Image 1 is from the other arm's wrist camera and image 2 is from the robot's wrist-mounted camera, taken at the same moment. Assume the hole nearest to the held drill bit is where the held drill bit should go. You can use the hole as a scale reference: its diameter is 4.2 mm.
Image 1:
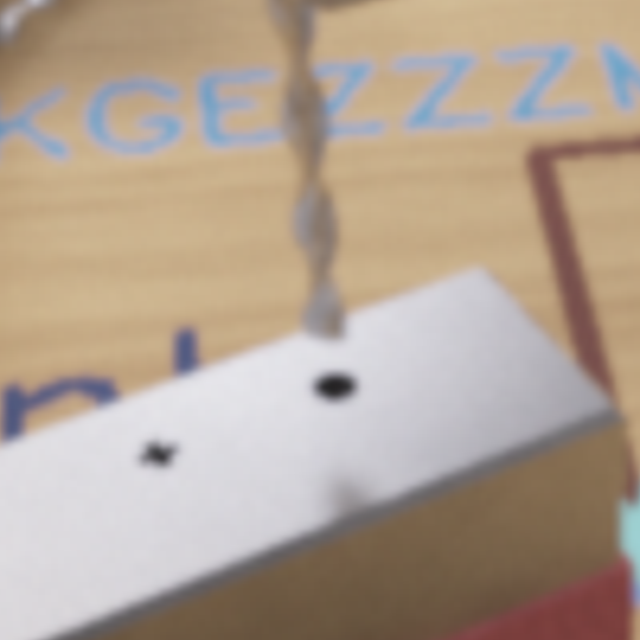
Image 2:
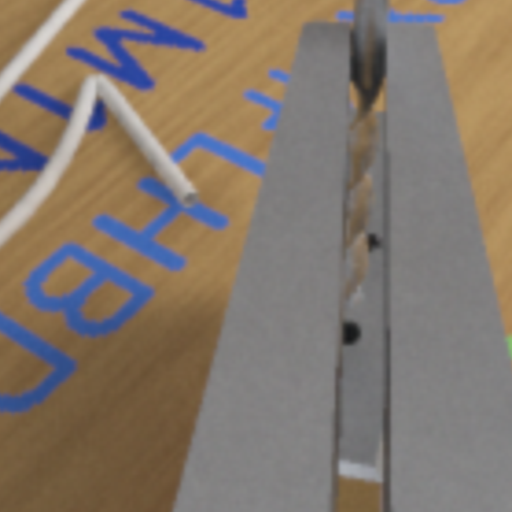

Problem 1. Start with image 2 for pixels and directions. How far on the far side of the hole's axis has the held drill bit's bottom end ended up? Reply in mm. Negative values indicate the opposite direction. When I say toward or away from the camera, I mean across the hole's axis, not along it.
0.3
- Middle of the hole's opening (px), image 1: [335, 386]
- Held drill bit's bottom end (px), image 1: [325, 335]
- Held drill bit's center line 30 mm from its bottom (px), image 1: [292, 11]
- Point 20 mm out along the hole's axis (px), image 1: [322, 192]
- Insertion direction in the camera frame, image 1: [0.00, 0.68, 0.73]
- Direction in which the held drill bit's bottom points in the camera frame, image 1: [0.03, 0.71, 0.71]
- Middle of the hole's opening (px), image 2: [345, 332]
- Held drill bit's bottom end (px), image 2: [349, 302]
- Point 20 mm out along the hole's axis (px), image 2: [346, 221]
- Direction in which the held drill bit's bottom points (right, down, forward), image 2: [-0.06, 0.84, 0.54]
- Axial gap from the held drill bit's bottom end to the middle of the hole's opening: 5.4 mm
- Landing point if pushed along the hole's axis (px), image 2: [349, 330]
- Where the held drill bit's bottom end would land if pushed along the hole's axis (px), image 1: [328, 384]
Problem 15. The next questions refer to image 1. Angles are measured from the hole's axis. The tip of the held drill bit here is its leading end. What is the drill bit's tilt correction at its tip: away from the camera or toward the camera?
The tip needs 2° away from the camera.
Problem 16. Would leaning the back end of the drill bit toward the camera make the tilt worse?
No
